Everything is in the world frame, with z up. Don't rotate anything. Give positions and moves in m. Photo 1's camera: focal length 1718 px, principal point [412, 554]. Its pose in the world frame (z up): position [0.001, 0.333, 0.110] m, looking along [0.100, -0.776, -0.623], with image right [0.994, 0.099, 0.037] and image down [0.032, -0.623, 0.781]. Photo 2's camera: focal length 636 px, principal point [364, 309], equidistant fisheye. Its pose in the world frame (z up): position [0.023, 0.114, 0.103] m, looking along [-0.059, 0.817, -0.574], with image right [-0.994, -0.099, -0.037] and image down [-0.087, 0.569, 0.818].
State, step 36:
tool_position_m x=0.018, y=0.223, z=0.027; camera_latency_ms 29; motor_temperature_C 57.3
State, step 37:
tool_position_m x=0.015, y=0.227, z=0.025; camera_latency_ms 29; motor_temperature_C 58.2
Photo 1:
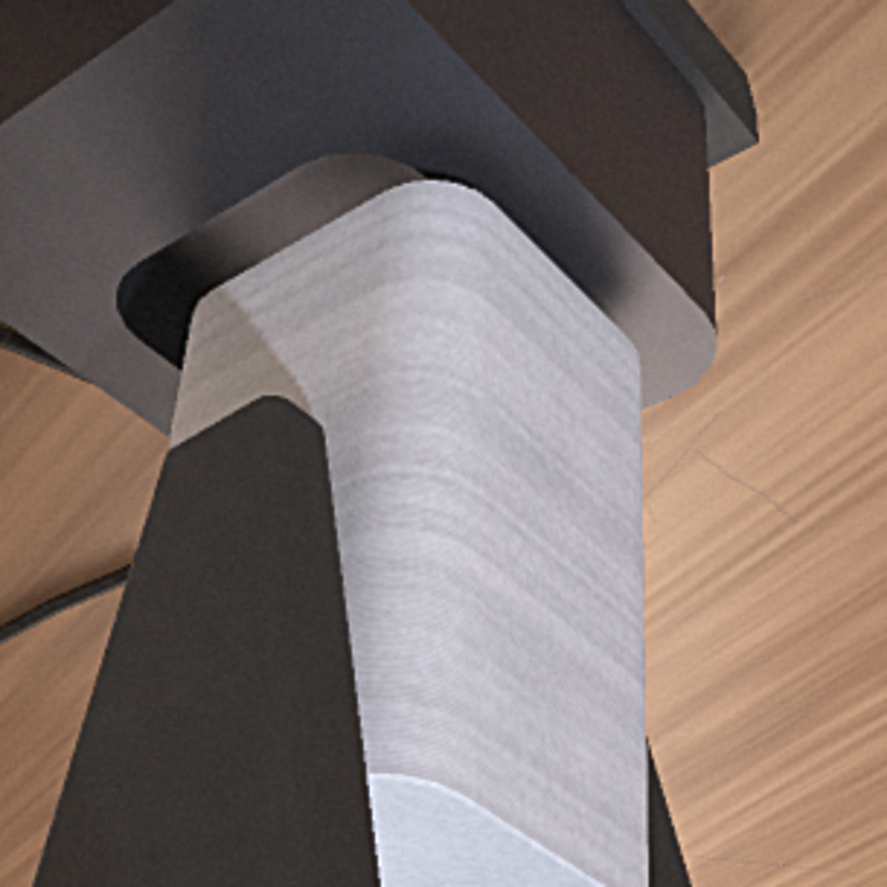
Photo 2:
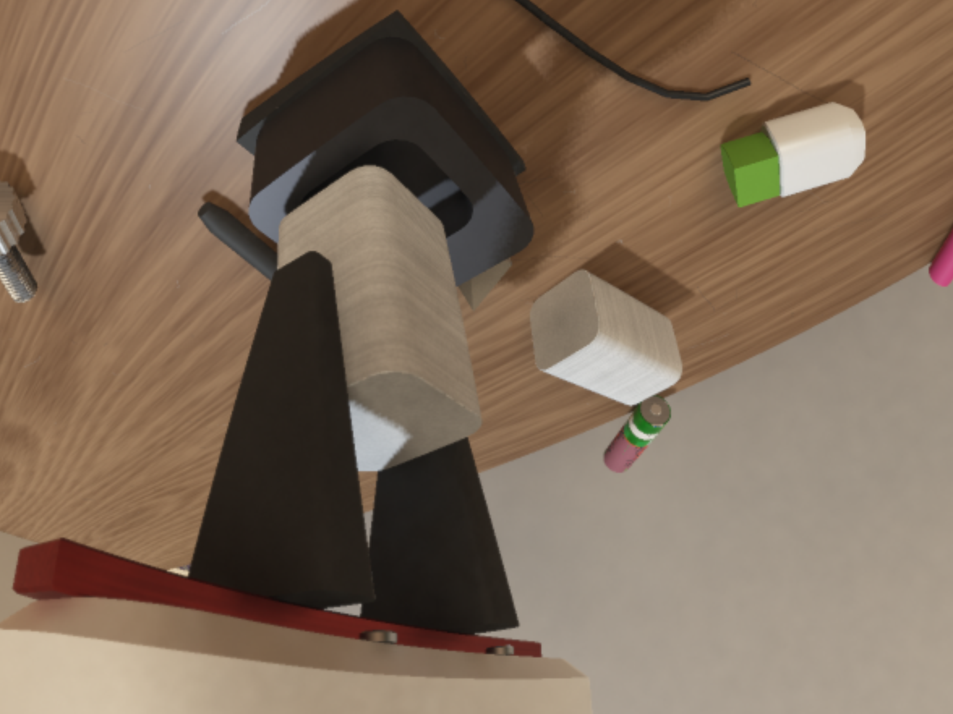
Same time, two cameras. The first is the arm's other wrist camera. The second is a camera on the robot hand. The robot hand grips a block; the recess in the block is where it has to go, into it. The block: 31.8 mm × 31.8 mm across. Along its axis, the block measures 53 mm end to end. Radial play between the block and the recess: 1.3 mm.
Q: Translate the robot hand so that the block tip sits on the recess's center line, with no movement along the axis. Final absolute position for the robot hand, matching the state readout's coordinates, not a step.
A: x=0.009, y=0.224, z=0.024

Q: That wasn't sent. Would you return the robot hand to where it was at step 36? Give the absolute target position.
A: x=0.018, y=0.223, z=0.027
